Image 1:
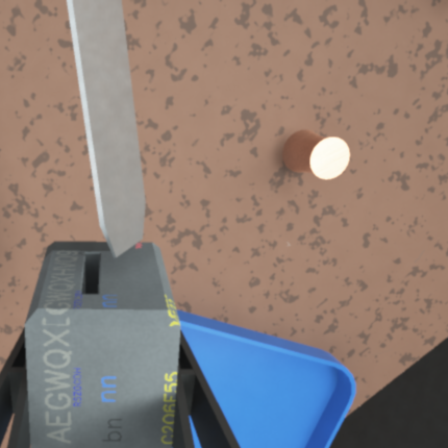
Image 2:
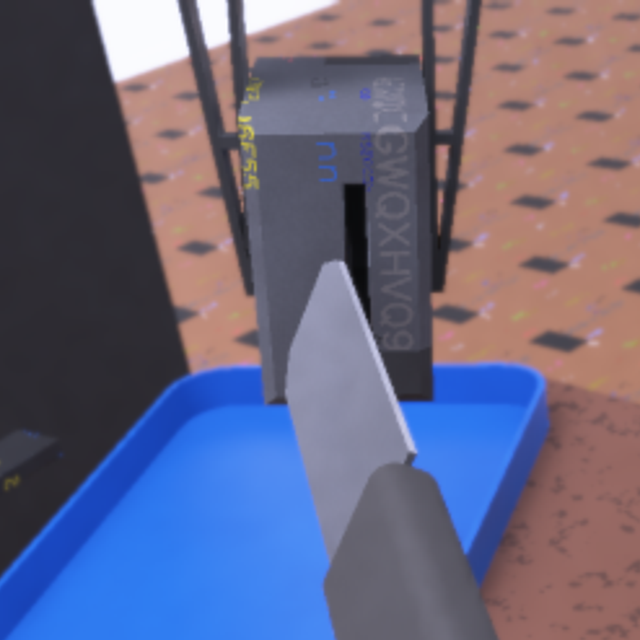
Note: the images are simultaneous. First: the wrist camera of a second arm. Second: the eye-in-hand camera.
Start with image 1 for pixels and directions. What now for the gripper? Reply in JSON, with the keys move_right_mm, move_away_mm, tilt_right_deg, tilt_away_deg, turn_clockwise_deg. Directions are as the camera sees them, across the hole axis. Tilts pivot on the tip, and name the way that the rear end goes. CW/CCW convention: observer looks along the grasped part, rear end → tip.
{"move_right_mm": -8.4, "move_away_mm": -5.5, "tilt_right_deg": 9, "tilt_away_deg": -5, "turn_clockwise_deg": -25}
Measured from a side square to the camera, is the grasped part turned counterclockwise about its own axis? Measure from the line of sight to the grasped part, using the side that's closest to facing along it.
No
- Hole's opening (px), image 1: [91, 271]
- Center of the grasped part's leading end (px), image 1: [128, 247]
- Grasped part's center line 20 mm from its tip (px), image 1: [117, 158]
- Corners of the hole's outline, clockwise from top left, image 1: [85, 252], [99, 252], [98, 293], [81, 293]
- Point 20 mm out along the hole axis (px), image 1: [91, 181]
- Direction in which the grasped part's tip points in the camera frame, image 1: [0.14, 0.93, 0.33]
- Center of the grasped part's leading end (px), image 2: [307, 308]
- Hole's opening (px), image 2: [357, 267]
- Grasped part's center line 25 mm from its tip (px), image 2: [329, 377]
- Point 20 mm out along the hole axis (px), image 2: [357, 308]
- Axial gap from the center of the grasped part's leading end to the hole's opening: 3.8 mm
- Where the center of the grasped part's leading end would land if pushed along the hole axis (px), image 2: [308, 301]
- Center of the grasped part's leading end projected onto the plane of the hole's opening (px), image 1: [128, 263]
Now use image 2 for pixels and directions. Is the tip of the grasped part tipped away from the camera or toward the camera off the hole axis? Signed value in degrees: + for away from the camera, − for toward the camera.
-4
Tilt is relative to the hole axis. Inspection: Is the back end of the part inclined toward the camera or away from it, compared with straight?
The back end is inclined 4° away from the camera.
